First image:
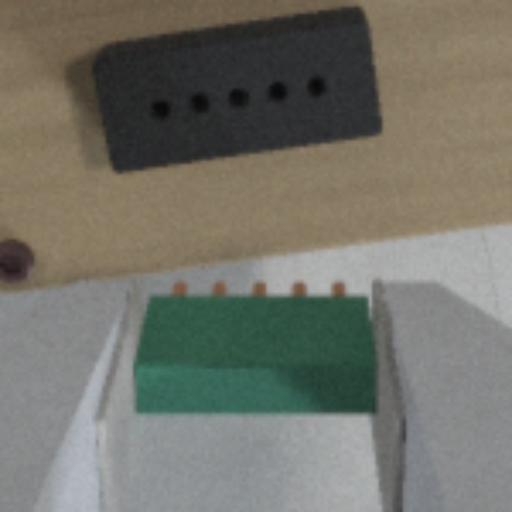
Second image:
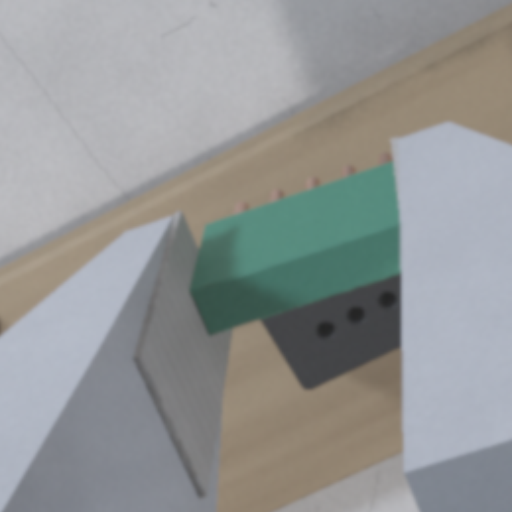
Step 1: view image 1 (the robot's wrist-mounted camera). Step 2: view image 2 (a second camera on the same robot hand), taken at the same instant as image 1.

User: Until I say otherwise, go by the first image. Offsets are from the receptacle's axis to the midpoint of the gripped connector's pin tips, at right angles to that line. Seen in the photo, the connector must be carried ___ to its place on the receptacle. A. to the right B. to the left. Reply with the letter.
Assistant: B
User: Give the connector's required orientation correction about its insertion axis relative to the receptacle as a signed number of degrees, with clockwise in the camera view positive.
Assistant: -8°
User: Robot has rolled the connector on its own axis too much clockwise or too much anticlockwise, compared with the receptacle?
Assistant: clockwise
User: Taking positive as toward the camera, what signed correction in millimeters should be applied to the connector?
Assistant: +23 mm
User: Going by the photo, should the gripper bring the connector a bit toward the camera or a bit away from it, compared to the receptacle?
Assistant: A bit toward the camera, 23 mm.
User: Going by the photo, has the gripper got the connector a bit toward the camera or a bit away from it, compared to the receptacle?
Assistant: A bit away from the camera, 23 mm.
